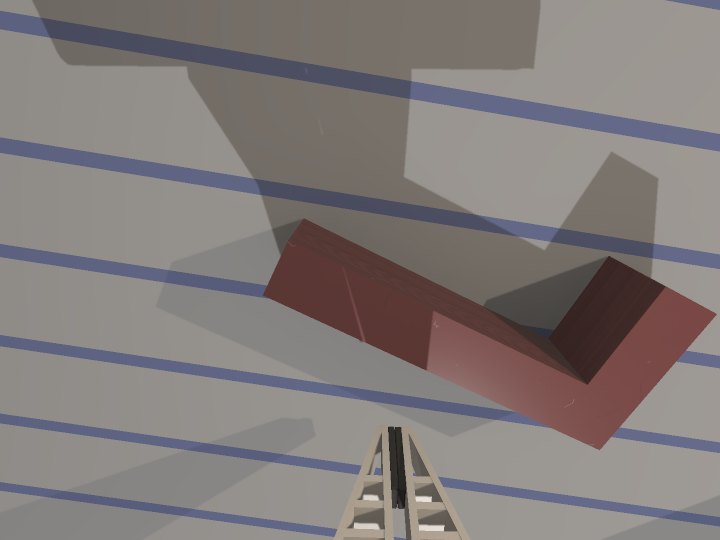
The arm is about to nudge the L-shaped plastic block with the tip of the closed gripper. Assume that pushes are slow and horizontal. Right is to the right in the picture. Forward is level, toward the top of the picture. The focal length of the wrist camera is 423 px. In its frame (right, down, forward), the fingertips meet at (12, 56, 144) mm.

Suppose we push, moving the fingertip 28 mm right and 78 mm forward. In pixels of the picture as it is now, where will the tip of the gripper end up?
(502, 210)

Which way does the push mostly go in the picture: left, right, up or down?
up

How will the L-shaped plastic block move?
It slides, and turns clockwise by about 45° (seen from above).
